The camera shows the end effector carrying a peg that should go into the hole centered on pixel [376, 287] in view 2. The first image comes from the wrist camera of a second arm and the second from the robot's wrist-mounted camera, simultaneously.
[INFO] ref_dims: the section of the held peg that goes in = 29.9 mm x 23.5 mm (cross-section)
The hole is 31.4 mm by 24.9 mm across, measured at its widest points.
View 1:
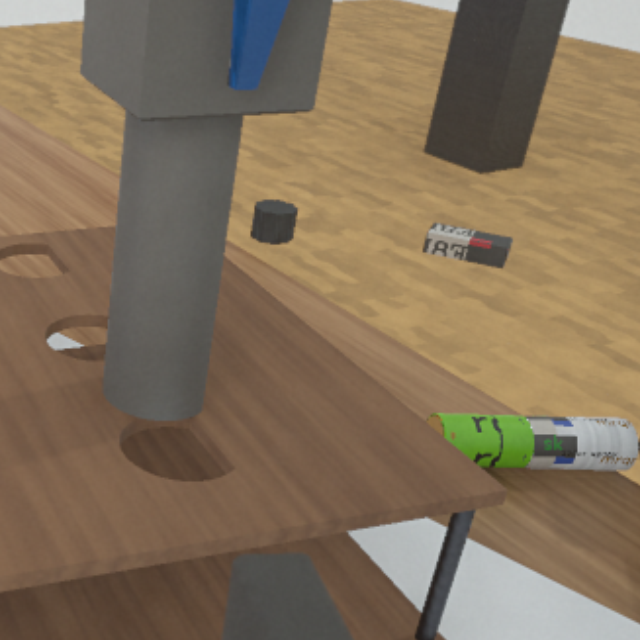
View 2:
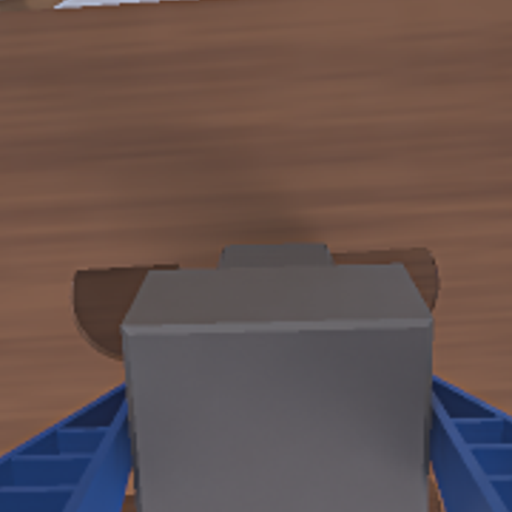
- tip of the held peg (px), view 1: [155, 392]
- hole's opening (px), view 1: [180, 445]
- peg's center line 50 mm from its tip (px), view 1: [174, 225]
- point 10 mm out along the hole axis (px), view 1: [184, 413]
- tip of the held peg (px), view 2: [276, 278]
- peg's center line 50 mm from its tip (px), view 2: [277, 332]
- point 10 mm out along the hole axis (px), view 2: [380, 296]
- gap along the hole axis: 0.9 mm
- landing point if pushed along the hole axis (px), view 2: [276, 277]
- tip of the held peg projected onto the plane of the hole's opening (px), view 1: [155, 395]

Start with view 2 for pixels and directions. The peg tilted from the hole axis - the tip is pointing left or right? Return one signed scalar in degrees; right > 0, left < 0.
0

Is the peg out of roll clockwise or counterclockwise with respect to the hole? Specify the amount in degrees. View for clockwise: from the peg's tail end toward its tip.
clockwise, 2°

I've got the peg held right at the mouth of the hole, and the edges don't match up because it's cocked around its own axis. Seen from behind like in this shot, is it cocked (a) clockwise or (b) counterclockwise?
a

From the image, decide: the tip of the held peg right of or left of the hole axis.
left

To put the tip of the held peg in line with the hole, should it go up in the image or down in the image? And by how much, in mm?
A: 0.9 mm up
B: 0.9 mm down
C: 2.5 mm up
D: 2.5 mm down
D

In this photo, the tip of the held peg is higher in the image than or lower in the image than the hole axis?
higher

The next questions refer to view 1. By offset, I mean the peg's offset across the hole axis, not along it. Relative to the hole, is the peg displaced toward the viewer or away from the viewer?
Away from the viewer

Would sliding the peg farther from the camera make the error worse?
Yes

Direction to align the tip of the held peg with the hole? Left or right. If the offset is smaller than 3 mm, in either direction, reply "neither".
right

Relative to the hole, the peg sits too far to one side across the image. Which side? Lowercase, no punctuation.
left
